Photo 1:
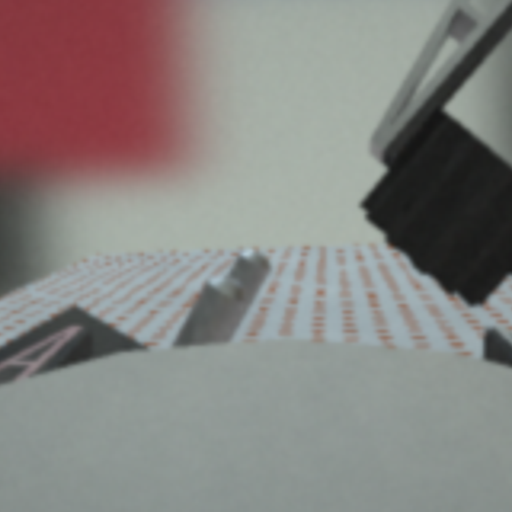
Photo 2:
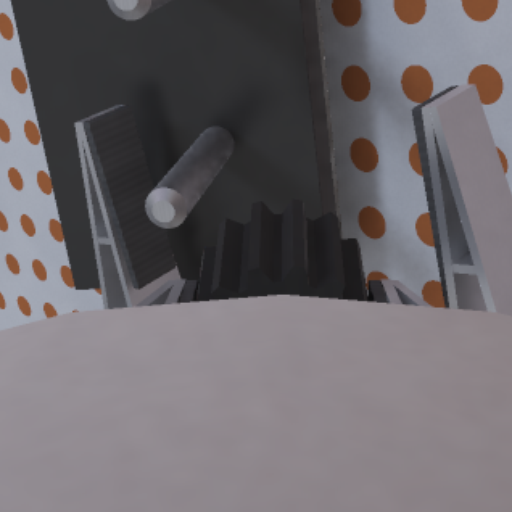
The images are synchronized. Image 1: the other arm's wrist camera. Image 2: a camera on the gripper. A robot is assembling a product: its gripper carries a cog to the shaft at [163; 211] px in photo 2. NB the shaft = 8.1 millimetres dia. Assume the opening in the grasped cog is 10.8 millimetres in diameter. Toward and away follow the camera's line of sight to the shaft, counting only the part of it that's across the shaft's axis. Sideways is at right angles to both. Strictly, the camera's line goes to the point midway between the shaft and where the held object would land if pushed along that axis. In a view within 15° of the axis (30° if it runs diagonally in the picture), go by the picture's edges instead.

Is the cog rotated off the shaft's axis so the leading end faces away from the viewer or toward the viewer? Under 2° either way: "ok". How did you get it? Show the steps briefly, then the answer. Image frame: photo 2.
Leading end at (282, 272)
10 mm back along its center line: (282, 304)
If it were straight, that would be at (272, 297)
The difference has a component of 1.4 px away from the viewer
At about 5.82 px/mm, that's 1.4 / 5.82 = 0.2 mm
Its back end leans asin(0.2 / 10) = 1° that way, so its leading end points toward the viewer
Answer: ok

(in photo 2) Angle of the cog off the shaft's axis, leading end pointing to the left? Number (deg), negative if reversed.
11

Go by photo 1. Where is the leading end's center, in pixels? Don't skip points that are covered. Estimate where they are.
(421, 253)

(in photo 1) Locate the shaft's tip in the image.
(232, 280)

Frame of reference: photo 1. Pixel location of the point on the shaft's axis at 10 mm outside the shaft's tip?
(260, 231)

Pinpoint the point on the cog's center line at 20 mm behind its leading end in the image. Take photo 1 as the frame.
(499, 163)

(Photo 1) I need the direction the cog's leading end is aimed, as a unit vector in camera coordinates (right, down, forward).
[-0.59, 0.71, 0.38]

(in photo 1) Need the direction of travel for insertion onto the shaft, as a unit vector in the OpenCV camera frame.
[-0.49, 0.83, 0.26]

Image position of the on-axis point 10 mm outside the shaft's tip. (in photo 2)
(148, 230)

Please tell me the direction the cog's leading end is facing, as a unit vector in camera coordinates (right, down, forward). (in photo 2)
[0.00, -0.54, 0.84]

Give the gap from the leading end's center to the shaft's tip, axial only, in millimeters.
21.1 mm

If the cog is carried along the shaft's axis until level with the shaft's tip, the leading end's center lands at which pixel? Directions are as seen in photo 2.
(301, 226)

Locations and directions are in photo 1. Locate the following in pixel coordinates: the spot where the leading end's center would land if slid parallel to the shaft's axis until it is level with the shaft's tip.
(357, 358)

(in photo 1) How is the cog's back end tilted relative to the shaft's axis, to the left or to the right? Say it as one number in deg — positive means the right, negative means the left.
8

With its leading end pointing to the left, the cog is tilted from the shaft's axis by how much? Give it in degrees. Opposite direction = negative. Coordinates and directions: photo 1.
8
